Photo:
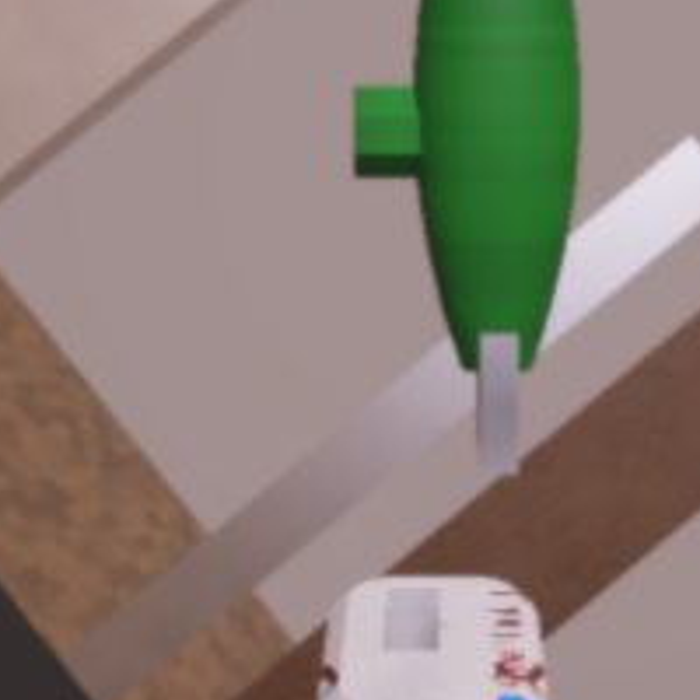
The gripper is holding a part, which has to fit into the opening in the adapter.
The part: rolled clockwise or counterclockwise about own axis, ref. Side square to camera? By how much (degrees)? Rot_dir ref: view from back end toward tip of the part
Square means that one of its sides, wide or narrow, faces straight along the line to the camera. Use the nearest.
Counterclockwise, 2 deg
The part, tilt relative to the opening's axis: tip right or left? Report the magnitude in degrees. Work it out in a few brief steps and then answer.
Tip at (496, 457)
20 mm back along its center line: (496, 170)
If it were straight, that would be at (498, 172)
The difference has a component of 1.6 px left
At about 14.69 px/mm, that's 1.6 / 14.69 = 0.1 mm
Its back end leans asin(0.1 / 20) = 0° that way
Answer: 0 deg
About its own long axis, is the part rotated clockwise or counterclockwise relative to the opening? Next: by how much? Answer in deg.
Counterclockwise, 1 deg
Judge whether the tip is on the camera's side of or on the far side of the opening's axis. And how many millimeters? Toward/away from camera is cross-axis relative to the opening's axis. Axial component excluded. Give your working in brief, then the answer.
Tip at (496, 457), opening at (412, 618)
Gap along the axis ≈ 10.6 mm
Pushed straight in, it lands at (495, 603)
Its miss has a component of 14.6 px away from the camera
Scale that way ≈ 5.35 px/mm
Offset = 14.6 / 5.35 = 2.7 mm
Answer: Far side, 2.7 mm
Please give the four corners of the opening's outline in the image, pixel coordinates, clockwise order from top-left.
(387, 588), (439, 588), (439, 650), (382, 650)
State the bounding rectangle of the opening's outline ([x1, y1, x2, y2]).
[382, 588, 439, 650]
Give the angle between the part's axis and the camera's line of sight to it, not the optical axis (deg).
76 deg
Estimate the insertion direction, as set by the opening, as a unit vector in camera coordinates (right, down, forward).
[-0.01, 0.99, 0.15]
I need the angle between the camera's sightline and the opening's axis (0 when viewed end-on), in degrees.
69 deg
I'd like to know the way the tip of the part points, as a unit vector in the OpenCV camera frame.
[0.00, 1.00, 0.09]
